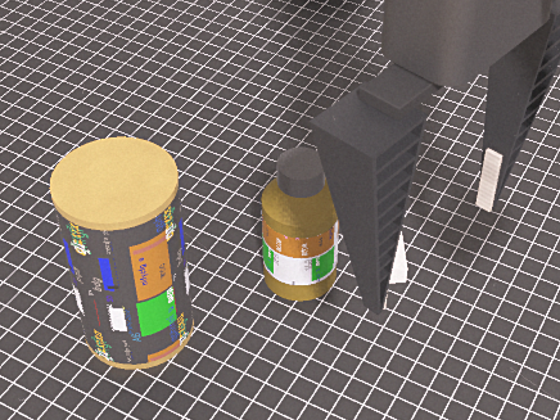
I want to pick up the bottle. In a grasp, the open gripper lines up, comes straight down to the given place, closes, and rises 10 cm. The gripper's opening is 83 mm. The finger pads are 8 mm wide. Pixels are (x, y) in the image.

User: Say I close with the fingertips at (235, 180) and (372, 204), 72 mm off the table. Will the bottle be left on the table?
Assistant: No
